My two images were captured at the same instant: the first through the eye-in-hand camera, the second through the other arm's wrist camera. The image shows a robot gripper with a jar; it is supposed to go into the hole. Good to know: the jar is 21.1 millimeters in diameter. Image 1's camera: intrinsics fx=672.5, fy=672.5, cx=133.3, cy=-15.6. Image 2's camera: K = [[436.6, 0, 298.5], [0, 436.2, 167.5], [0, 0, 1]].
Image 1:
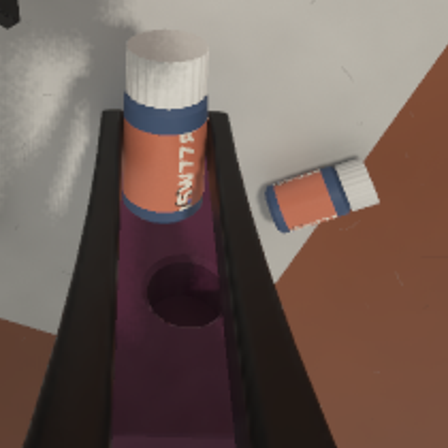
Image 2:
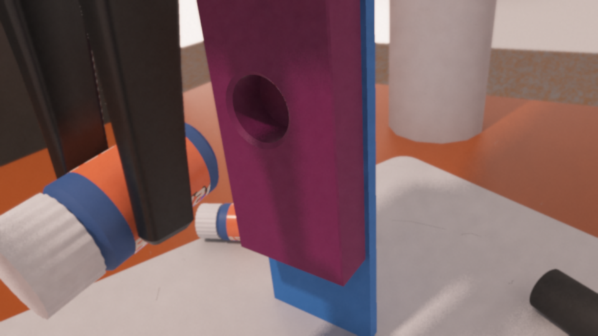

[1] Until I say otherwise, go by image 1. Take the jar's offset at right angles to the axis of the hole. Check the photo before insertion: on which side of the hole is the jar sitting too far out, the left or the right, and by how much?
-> The left, 8.1 mm

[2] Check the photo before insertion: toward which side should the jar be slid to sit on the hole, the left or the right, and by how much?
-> The right, 8.1 mm

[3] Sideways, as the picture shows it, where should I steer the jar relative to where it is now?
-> Further right

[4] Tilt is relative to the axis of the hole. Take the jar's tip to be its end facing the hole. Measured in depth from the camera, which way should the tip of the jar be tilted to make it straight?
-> Away from the camera

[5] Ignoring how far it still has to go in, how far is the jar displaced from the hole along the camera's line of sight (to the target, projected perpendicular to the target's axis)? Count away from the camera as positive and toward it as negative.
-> -3.6 mm

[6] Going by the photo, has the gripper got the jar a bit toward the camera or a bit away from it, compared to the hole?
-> A bit toward the camera, 3.6 mm.

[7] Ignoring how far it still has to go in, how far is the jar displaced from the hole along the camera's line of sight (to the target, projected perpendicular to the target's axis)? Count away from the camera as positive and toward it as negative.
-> -3.6 mm
